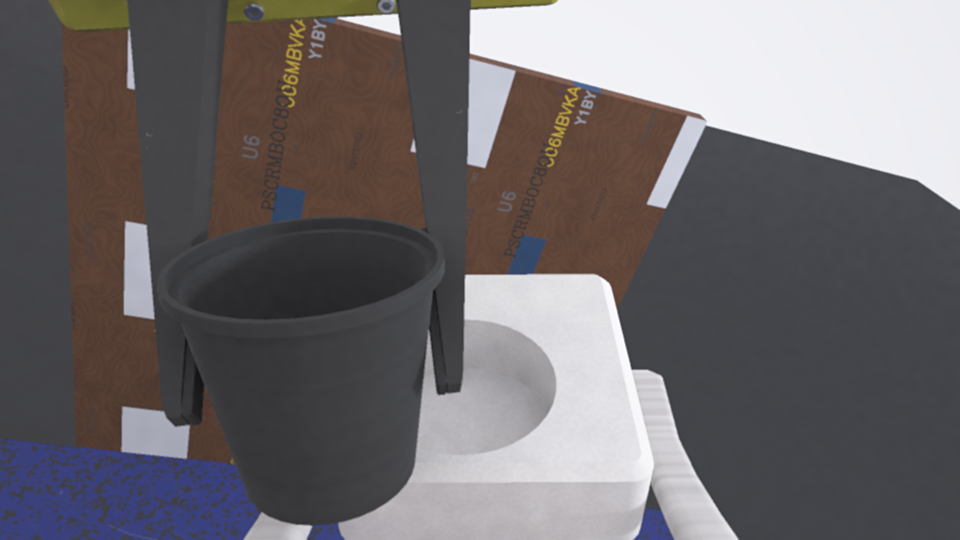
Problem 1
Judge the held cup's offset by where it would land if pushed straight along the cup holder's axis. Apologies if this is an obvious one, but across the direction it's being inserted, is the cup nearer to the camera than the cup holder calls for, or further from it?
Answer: nearer
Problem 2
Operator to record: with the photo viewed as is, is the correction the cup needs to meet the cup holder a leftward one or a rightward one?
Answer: Rightward
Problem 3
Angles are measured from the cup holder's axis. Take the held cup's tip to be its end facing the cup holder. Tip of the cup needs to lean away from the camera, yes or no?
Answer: Yes
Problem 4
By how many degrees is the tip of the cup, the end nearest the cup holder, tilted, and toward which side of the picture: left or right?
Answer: 2° to the left
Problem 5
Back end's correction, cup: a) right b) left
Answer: b
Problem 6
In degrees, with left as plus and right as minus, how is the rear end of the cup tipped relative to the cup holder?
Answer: -2°
